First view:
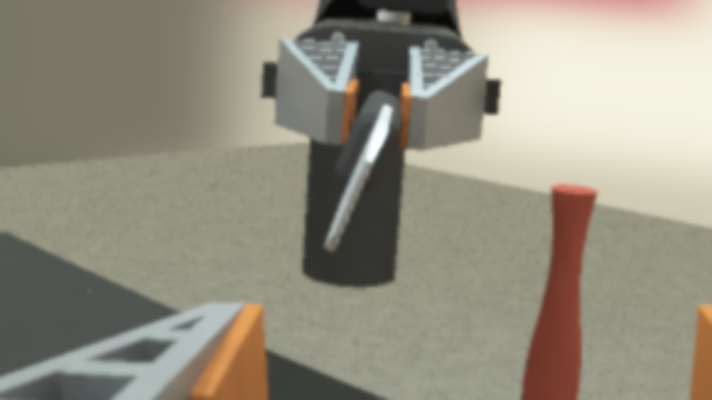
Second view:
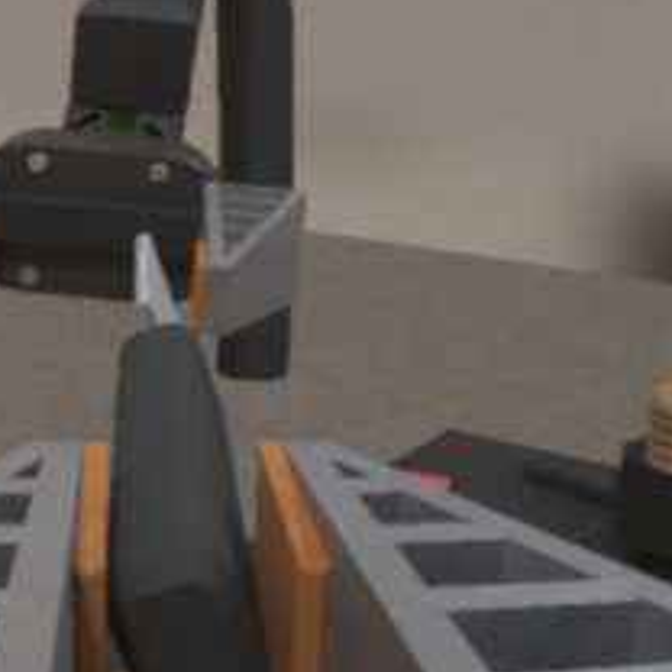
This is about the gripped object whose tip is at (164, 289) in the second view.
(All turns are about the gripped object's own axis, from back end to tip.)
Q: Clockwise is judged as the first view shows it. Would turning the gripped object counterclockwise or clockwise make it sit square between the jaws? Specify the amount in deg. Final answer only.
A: counterclockwise, 20°
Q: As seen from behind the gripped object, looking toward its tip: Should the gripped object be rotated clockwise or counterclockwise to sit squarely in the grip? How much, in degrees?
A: clockwise, 20°
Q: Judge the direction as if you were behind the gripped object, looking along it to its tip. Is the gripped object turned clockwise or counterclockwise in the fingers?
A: counterclockwise
